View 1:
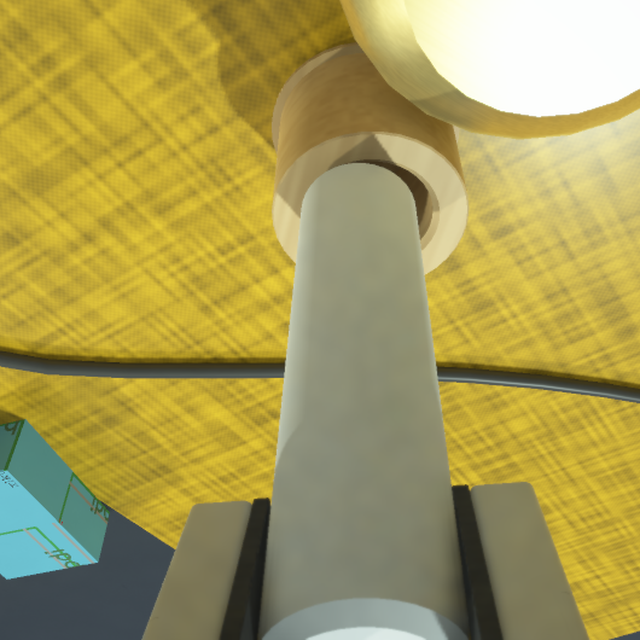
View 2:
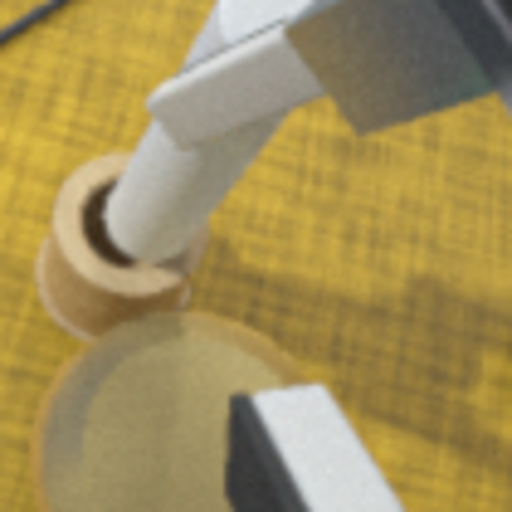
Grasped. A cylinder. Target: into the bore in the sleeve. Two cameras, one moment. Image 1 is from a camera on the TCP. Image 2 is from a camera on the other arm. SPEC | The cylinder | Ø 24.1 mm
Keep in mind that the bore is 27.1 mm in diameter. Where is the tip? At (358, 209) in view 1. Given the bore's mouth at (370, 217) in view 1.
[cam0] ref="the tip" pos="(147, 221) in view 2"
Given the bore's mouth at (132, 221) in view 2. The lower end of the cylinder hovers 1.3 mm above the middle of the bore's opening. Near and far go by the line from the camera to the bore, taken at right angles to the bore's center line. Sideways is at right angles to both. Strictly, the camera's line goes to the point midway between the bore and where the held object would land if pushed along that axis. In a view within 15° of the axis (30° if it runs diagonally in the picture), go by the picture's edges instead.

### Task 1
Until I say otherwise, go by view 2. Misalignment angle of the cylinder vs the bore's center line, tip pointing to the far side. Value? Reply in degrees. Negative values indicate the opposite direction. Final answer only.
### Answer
2
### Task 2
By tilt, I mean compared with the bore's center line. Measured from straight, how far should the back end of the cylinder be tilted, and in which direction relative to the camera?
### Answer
2°, away from the camera
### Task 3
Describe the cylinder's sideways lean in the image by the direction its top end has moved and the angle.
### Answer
Right, 6°
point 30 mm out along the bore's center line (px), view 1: (376, 314)
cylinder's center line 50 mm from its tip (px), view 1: (360, 365)
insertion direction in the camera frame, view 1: [-0.03, -0.66, 0.75]
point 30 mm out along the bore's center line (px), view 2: (150, 166)
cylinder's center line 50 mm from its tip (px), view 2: (202, 139)
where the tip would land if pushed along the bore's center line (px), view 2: (147, 223)
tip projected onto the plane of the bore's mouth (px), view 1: (358, 206)
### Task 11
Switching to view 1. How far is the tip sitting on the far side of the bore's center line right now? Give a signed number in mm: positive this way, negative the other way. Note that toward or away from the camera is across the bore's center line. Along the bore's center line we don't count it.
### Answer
-3
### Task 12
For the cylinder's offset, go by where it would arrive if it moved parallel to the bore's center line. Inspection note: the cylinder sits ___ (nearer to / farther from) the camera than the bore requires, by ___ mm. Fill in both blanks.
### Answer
Nearer to, 3 mm
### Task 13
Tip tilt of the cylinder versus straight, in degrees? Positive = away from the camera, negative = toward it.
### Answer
+7°
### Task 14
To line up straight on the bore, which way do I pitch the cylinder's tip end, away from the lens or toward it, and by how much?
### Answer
Toward the lens, 7°
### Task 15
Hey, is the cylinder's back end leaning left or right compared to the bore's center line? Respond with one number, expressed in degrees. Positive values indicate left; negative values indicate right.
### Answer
1
